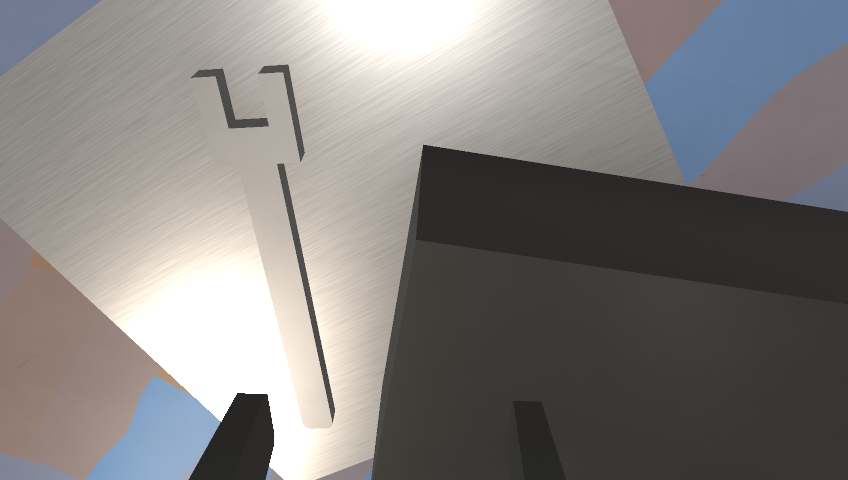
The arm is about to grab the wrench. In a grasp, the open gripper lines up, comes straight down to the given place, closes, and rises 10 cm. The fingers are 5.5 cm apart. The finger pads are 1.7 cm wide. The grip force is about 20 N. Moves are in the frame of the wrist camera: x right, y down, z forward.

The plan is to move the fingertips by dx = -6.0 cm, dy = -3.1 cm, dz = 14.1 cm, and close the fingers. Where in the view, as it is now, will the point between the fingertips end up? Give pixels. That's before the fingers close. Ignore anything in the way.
(274, 262)

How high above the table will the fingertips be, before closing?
0.5 cm

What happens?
It's held firmly, and lifts cleanly.

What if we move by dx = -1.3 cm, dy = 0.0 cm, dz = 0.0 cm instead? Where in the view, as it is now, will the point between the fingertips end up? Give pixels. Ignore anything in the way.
(331, 418)

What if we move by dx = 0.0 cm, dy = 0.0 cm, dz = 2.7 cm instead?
(395, 390)
